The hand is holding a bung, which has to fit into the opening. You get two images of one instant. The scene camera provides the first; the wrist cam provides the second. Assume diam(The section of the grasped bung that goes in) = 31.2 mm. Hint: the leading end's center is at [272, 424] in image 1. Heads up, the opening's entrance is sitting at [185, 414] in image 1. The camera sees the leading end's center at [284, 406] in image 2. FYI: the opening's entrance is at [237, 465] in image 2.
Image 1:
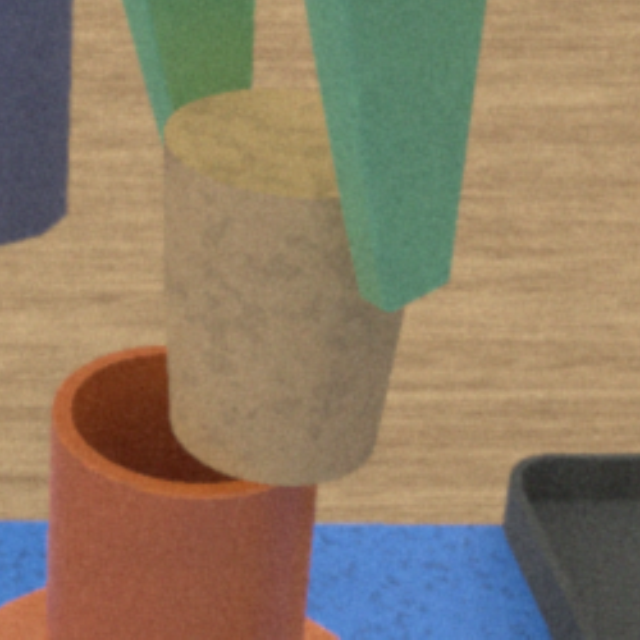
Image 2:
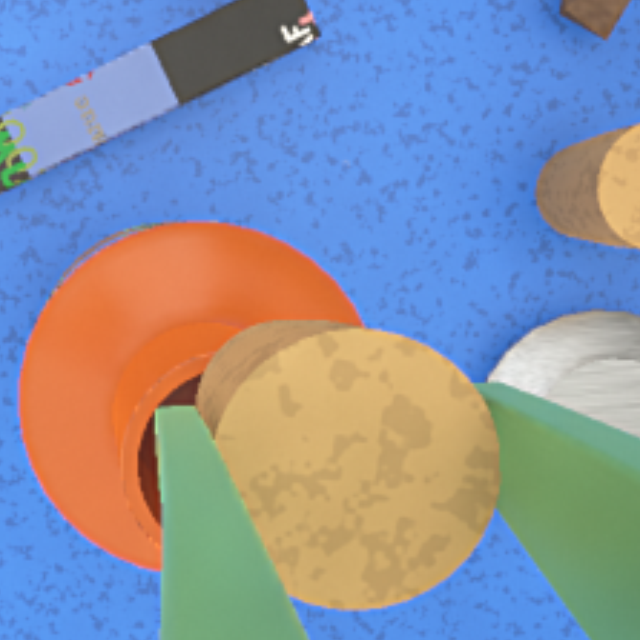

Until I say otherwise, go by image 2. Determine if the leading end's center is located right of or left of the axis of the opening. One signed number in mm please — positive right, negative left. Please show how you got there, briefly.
Leading end at [284, 406], opening at [237, 465]
Gap along the axis ≈ 0.2 mm
Pushed straight in, it lands at [284, 406]
Its miss has a component of 45.5 px right
Scale that way ≈ 6.45 px/mm
Offset = 45.5 / 6.45 = 7.1 mm
Final answer: 7.1
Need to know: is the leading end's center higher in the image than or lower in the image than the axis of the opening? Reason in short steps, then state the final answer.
Leading end at [284, 406], opening at [237, 465]
Gap along the axis ≈ 0.2 mm
Pushed straight in, it lands at [284, 406]
Its miss has a component of 58.9 px up in the image
Scale that way ≈ 6.29 px/mm
Offset = 58.9 / 6.29 = 9.4 mm
Final answer: Higher
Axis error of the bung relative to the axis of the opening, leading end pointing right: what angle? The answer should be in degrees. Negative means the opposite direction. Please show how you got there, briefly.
Leading end at [284, 406]
30 mm back along its center line: [329, 447]
If it were straight, that would be at [329, 447]
The difference has a component of 0.0 px left
At about 7.97 px/mm, that's 0.0 / 7.97 = 0.0 mm
Its rear end leans asin(0.0 / 30) = 0° that way
Final answer: 0
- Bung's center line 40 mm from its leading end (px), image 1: [293, 158]
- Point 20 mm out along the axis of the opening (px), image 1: [192, 287]
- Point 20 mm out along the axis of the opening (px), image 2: [258, 498]
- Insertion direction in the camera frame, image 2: [0.04, -0.09, 1.00]
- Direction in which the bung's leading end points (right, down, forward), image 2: [0.04, -0.09, 1.00]
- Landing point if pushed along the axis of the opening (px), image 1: [272, 425]
